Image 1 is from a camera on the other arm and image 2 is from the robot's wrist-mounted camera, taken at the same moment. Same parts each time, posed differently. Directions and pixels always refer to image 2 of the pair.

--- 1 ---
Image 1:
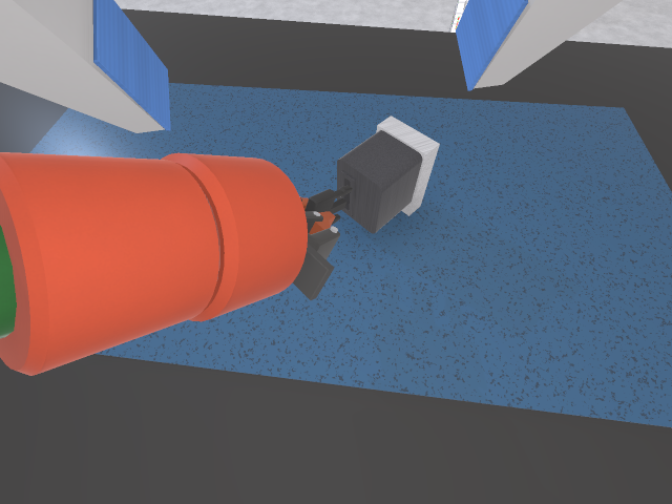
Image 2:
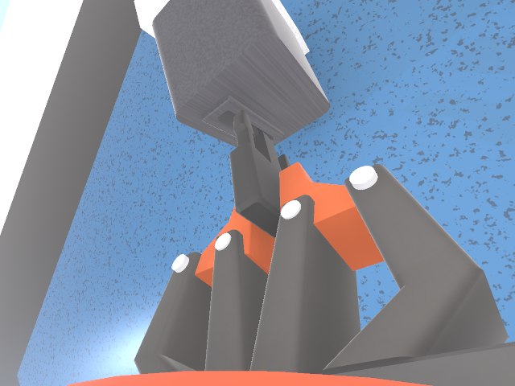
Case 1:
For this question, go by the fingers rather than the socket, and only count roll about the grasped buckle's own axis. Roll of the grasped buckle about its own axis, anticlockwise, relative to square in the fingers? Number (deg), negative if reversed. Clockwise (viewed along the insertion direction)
1
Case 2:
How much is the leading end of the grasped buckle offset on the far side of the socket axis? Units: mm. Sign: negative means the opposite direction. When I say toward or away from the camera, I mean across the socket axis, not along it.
-3.9
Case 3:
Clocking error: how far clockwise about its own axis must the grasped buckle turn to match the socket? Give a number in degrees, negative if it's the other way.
-2
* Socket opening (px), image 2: x=248, y=129
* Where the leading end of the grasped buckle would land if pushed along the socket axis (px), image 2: x=255, y=121
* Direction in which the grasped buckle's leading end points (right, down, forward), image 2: [-0.13, -0.71, 0.69]

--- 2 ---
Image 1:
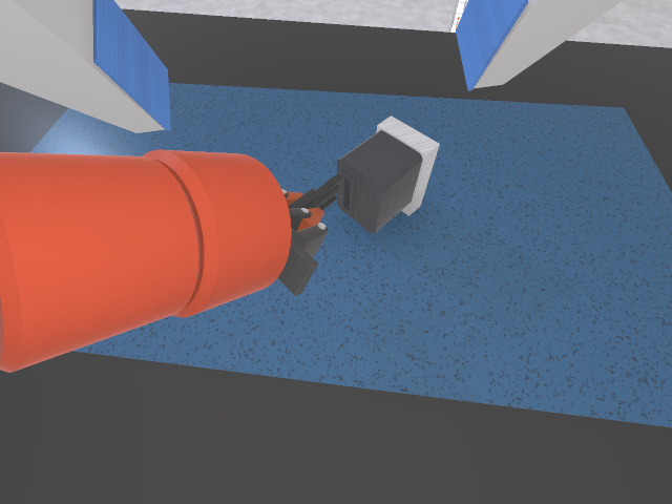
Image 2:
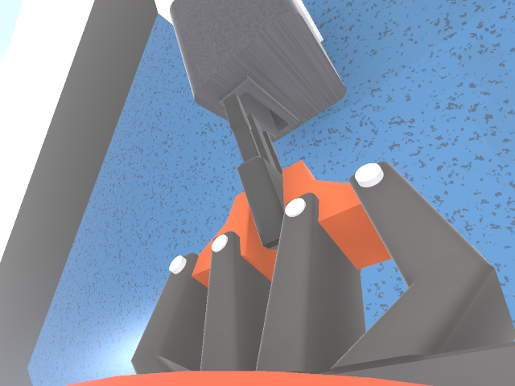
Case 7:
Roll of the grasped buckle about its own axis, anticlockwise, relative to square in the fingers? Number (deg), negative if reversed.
-9
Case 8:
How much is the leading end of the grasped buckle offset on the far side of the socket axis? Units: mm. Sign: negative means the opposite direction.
-15.6
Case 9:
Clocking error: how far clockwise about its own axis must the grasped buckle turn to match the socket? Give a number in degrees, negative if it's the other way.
-12
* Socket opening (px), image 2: x=264, y=114
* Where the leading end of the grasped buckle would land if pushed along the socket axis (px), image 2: x=239, y=95
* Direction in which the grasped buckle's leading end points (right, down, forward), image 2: [-0.31, -0.89, 0.33]

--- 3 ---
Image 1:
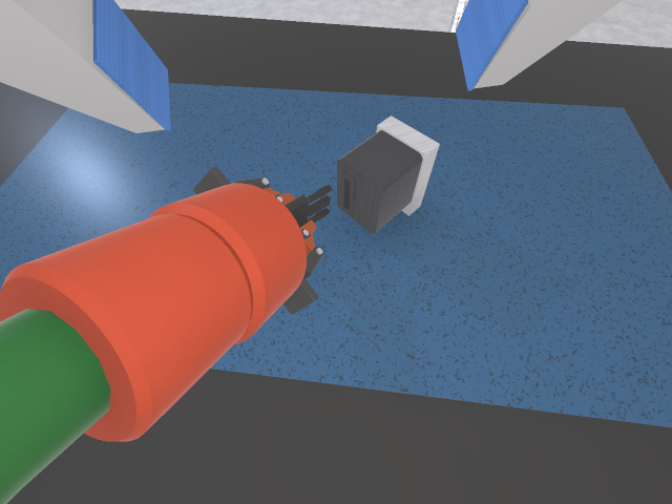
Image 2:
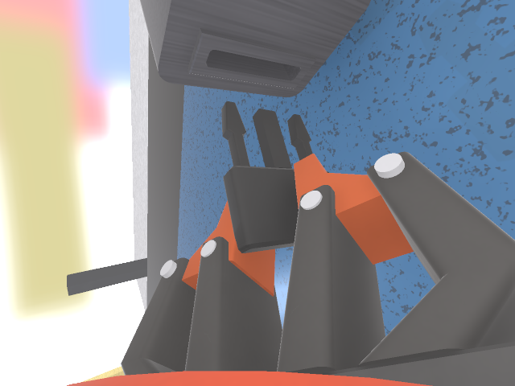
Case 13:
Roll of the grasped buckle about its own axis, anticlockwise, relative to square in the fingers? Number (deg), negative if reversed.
28
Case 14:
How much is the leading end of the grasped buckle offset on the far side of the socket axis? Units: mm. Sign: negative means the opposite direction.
7.4
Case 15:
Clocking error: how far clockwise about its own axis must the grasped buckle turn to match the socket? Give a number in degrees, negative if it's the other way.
-1
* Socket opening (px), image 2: x=257, y=67
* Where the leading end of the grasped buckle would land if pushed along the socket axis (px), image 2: x=253, y=87
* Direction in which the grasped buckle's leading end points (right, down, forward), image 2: [-0.21, -0.92, 0.34]

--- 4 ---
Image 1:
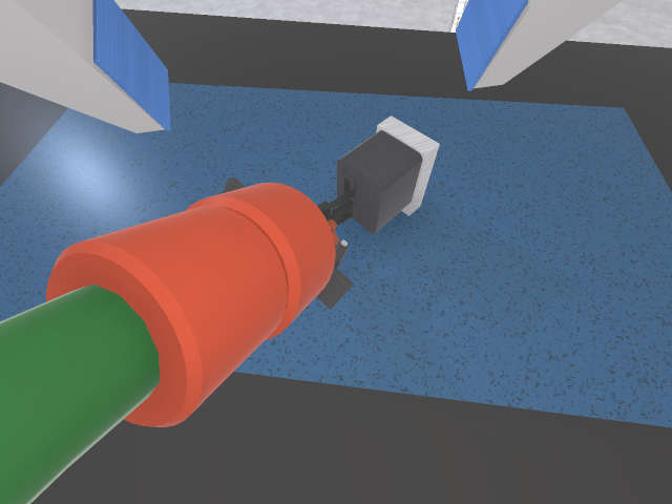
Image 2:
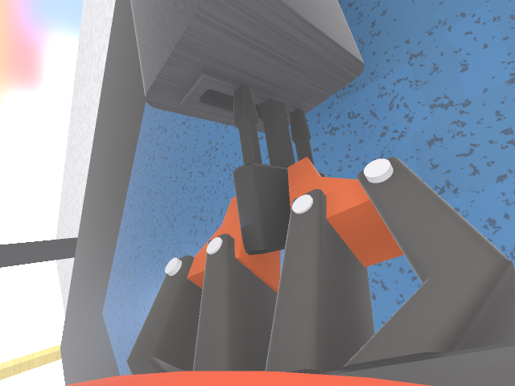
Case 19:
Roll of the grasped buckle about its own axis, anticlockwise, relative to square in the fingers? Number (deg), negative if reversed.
15
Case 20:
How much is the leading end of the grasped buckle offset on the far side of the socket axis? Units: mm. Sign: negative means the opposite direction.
-0.2
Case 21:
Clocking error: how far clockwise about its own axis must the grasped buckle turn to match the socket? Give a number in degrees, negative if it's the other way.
-2
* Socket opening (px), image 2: x=248, y=108
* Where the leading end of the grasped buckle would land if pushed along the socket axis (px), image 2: x=271, y=100
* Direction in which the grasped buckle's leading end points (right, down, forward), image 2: [-0.15, -0.98, 0.17]
